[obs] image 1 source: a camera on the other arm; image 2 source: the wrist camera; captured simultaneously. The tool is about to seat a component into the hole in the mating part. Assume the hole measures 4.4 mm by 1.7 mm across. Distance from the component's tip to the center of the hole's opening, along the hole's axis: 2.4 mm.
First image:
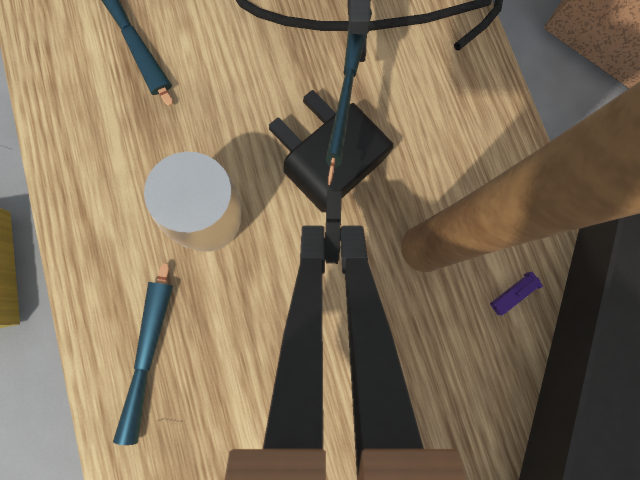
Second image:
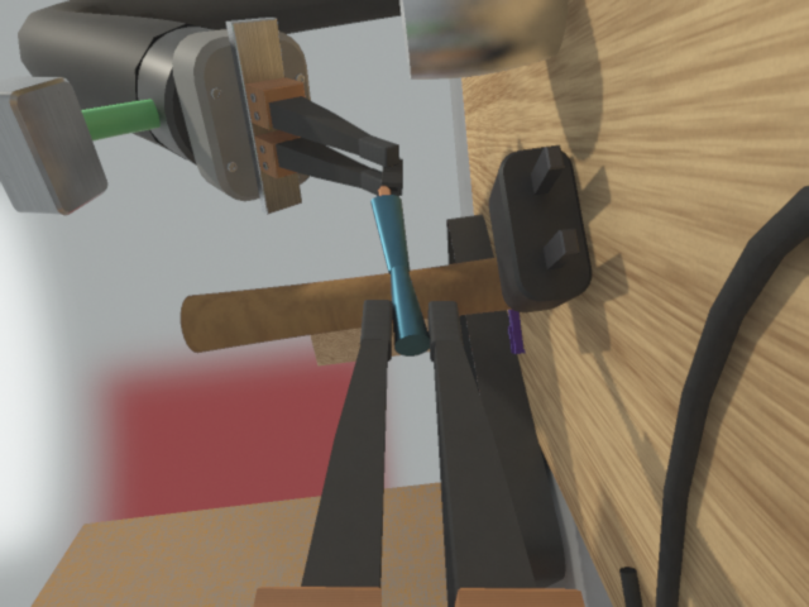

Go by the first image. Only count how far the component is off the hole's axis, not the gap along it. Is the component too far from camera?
No
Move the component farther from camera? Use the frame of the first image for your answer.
Yes
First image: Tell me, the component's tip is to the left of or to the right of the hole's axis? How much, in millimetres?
1.9 mm left
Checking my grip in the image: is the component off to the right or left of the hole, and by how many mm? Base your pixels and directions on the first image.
Left, 1.9 mm
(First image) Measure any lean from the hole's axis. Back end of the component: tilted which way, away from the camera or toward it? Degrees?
Away from the camera, 7°
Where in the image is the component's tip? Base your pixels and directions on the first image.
(329,183)
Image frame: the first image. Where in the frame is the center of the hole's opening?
(334,193)
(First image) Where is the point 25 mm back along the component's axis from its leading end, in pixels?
(341,119)
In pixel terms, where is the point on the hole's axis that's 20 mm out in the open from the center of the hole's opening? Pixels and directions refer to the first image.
(336,137)
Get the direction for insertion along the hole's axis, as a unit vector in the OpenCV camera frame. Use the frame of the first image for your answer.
[-0.04, 0.99, -0.15]
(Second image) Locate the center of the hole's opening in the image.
(392,189)
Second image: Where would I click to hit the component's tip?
(383,187)
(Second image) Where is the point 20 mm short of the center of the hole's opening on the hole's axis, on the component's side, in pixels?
(391,216)
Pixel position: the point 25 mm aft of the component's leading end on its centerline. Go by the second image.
(391,230)
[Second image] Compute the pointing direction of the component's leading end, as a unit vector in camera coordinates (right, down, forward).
[-0.13, -0.70, 0.70]
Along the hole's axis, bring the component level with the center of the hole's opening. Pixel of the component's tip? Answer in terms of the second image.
(383,184)
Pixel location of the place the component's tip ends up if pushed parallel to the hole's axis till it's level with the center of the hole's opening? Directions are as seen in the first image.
(328,190)
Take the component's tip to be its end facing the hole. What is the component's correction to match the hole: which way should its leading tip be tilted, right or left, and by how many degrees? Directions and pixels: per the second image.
Right, 8 degrees
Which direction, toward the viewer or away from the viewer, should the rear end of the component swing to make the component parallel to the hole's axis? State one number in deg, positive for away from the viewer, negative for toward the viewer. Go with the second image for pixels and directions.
-7
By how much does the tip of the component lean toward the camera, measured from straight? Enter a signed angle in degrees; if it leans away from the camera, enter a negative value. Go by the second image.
7°
